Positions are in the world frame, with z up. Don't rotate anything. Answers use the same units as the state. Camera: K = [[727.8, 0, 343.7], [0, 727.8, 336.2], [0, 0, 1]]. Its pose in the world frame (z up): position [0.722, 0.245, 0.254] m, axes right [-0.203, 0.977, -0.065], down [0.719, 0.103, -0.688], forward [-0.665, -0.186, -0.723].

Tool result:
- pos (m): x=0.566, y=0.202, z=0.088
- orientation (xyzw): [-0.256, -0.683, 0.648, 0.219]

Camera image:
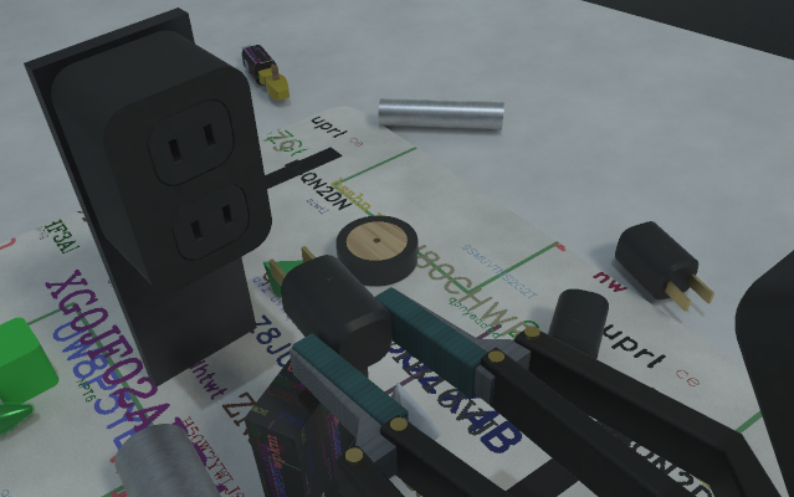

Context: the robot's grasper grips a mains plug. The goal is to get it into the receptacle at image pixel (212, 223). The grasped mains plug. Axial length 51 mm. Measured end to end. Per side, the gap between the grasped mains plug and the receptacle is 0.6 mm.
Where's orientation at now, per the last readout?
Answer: [-0.256, -0.683, 0.648, 0.219]
